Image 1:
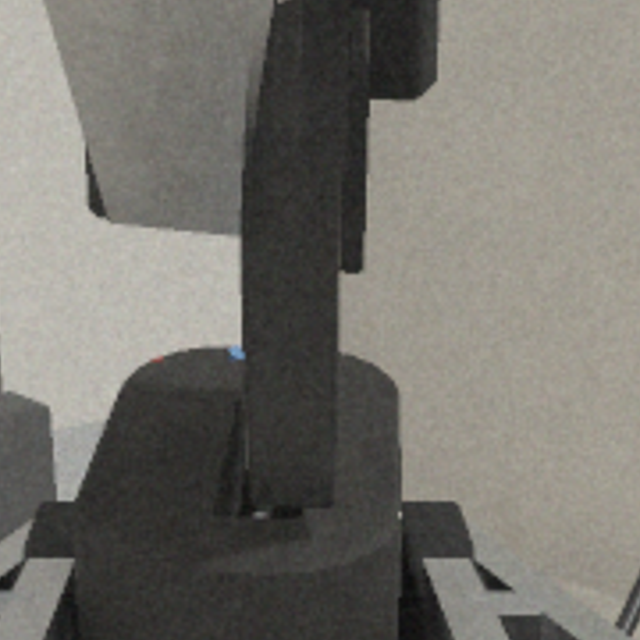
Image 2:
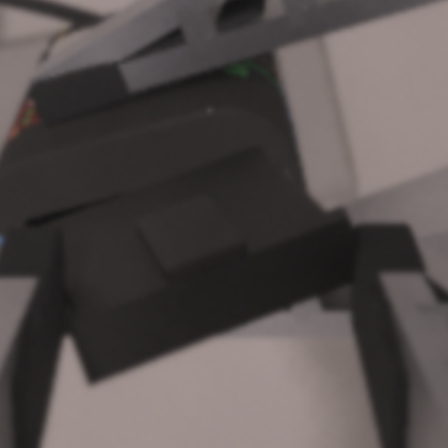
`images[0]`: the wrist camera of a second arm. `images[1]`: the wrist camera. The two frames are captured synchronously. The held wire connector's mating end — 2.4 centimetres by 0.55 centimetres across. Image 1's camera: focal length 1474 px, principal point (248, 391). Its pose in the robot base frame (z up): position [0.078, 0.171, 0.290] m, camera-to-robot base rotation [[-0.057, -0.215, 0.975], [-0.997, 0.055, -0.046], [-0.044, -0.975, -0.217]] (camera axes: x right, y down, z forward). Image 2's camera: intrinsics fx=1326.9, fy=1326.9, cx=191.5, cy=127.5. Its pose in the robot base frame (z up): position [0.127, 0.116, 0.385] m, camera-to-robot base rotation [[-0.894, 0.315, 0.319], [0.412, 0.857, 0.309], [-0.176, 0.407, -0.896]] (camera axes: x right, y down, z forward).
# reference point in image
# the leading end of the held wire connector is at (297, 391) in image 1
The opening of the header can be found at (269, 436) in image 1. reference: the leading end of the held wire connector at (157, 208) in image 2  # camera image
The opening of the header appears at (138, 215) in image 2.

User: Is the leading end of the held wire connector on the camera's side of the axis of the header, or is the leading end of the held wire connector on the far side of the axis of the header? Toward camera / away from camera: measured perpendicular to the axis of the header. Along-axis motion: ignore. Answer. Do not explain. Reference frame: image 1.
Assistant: Camera's side
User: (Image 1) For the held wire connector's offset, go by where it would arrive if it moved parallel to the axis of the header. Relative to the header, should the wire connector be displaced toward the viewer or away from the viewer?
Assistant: Away from the viewer
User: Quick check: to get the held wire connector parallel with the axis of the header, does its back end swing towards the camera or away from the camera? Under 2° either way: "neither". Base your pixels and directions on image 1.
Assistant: Away
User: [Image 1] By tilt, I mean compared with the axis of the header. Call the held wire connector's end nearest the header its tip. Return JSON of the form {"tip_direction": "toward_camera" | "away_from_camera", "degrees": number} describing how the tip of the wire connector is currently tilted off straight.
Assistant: {"tip_direction": "away_from_camera", "degrees": 14}
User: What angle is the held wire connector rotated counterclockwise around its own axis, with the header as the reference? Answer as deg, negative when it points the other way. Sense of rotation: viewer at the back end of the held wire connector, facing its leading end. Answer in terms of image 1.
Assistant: 1
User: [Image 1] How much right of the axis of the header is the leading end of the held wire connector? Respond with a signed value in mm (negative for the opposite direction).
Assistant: 1.9
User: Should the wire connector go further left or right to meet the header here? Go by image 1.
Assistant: left
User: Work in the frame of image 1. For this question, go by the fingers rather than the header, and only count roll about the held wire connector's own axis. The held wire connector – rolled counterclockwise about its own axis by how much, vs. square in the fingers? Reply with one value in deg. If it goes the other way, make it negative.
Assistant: 17
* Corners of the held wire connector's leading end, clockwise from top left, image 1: (266, 292), (339, 293), (335, 511), (246, 509)
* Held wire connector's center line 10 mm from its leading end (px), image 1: (297, 268)
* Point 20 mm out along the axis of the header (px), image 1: (268, 162)
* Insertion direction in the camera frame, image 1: [0.01, 0.91, 0.40]
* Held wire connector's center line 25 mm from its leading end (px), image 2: (216, 295)
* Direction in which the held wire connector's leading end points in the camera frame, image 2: [-0.22, -0.24, 0.94]
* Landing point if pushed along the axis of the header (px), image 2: (158, 191)
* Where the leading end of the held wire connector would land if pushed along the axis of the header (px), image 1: (297, 455)
